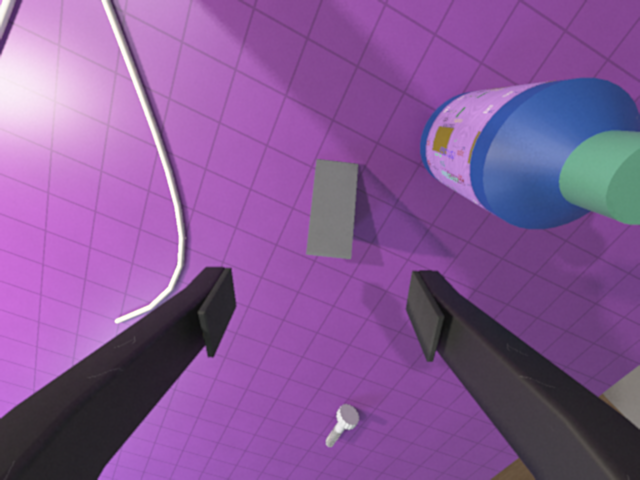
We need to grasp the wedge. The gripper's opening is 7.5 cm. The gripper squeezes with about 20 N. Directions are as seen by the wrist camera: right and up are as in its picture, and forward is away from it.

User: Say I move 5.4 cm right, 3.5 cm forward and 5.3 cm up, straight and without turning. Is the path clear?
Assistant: No

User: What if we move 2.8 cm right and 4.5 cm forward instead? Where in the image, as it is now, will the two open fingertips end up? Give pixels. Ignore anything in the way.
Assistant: (305, 274) and (432, 276)

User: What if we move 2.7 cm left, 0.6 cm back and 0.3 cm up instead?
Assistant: (164, 281) and (346, 285)

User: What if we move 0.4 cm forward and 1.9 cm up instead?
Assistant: (237, 242) and (405, 245)

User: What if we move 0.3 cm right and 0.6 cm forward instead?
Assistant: (244, 284) and (409, 287)

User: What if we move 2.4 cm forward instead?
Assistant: (248, 279) and (393, 282)

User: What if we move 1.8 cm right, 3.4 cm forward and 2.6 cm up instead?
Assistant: (285, 230) and (421, 232)

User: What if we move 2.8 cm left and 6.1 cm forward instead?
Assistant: (219, 271) and (335, 273)

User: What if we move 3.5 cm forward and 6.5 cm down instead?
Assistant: (253, 392) and (388, 395)
